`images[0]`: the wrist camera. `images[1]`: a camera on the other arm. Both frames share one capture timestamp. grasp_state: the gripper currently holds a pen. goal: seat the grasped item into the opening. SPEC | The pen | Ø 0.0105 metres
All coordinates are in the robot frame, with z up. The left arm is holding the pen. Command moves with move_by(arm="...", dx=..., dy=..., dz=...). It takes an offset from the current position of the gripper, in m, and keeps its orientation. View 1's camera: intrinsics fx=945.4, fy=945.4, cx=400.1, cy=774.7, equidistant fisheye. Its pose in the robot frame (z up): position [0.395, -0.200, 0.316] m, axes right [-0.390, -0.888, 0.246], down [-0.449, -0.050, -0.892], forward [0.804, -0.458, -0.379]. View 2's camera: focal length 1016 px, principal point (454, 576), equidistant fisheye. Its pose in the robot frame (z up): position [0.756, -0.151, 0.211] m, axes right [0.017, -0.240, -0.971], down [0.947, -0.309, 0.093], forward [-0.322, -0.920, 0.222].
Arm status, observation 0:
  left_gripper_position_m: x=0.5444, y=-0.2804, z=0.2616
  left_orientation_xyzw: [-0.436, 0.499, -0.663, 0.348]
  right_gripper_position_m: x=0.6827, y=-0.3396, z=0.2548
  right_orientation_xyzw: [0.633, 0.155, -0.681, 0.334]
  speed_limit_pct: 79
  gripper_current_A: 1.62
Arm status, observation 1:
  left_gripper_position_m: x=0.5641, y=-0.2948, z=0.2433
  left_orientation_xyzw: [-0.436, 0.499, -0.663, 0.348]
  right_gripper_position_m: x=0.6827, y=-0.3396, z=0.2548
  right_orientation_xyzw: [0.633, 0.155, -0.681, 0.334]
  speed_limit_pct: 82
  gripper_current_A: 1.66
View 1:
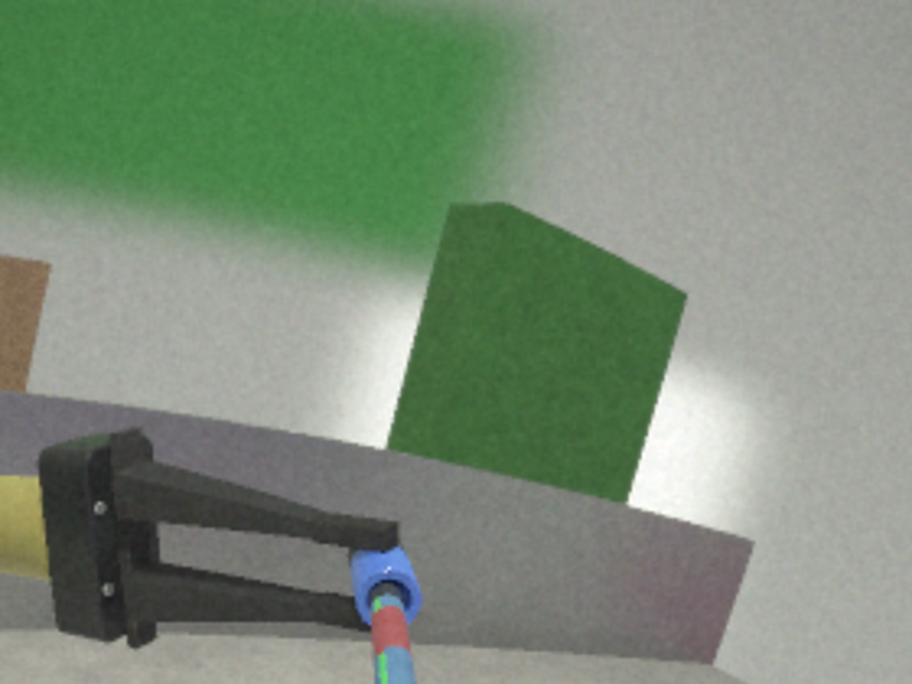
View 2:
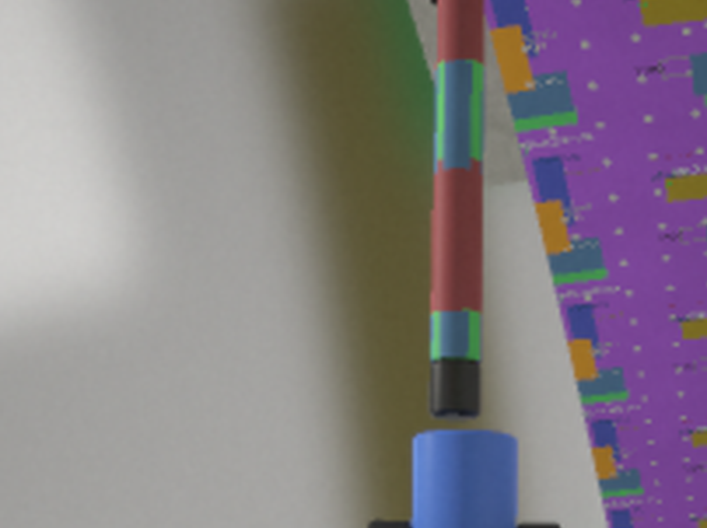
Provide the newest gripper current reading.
1.66 A
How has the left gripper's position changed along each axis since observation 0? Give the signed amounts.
x=0.0197, y=-0.0144, z=-0.0183
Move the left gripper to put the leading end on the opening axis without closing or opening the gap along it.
move_by(arm="left", dx=-0.0004, dy=-0.0020, dz=-0.0018)
